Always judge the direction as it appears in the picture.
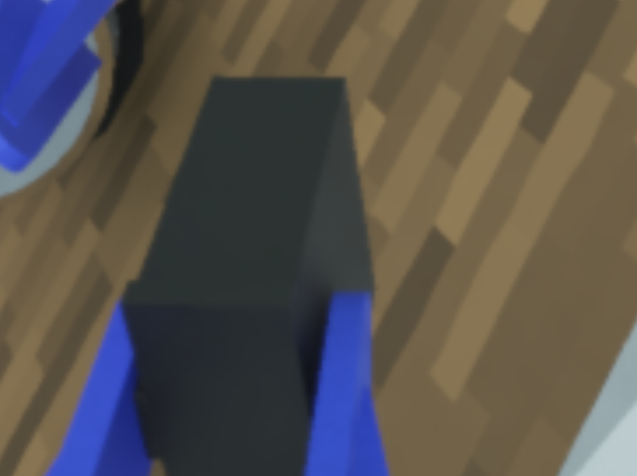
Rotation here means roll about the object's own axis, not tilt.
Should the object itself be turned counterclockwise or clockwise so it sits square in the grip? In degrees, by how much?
4° clockwise

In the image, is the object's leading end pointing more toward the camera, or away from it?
Away
